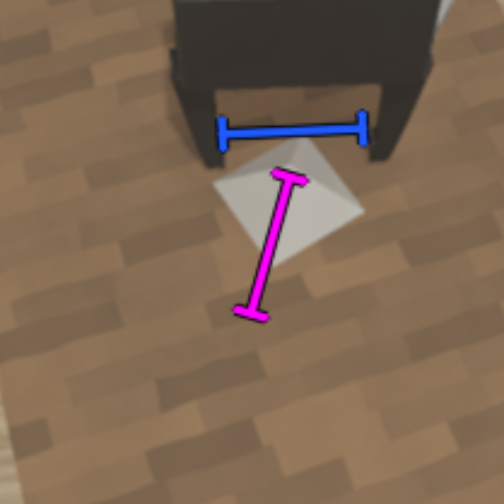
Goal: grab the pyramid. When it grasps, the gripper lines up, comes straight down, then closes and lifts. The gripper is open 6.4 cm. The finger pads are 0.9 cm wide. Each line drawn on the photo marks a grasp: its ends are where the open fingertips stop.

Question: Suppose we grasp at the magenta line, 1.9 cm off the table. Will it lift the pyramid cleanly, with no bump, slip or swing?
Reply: No
